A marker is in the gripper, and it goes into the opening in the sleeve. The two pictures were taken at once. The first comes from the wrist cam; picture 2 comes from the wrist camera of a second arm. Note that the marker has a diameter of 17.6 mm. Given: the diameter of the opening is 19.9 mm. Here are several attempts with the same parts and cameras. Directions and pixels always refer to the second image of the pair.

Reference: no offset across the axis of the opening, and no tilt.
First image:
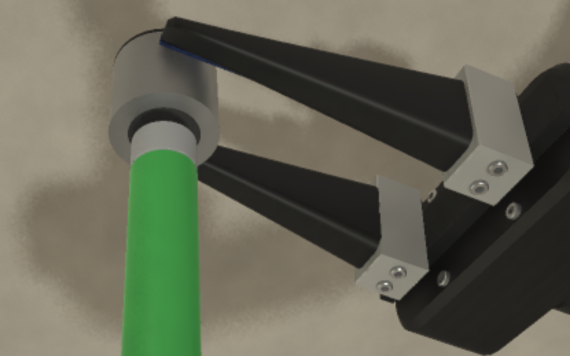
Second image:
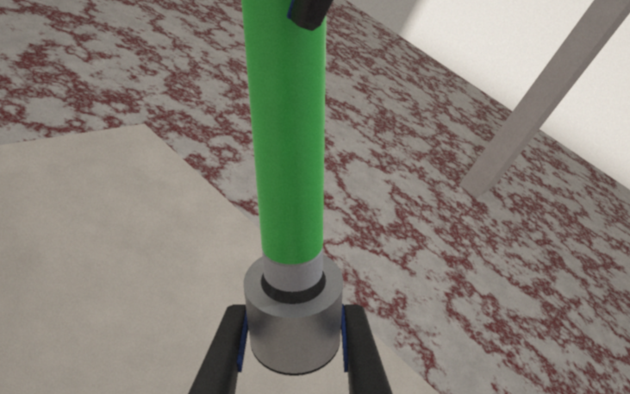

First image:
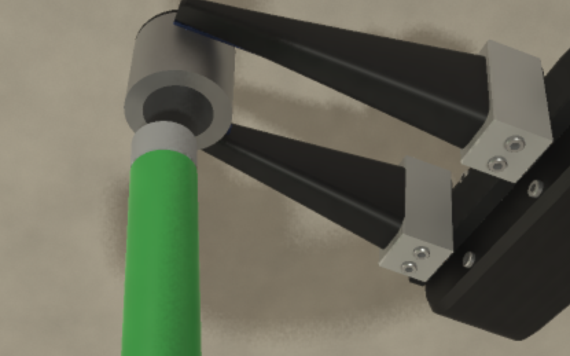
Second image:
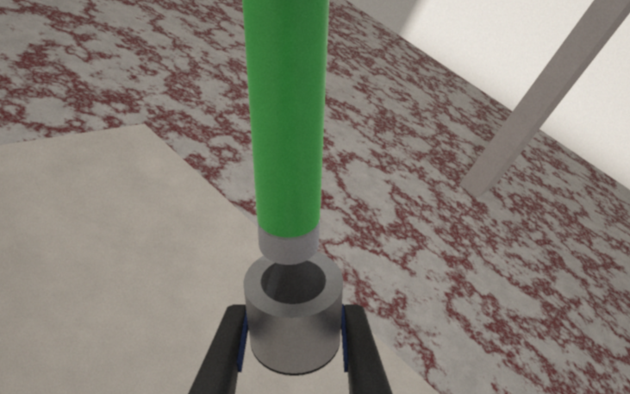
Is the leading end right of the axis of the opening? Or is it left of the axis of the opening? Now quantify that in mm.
1 mm left

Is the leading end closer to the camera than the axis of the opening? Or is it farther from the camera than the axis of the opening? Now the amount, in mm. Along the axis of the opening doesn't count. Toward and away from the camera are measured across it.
3 mm farther

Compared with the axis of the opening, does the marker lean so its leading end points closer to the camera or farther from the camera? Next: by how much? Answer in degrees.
4° farther
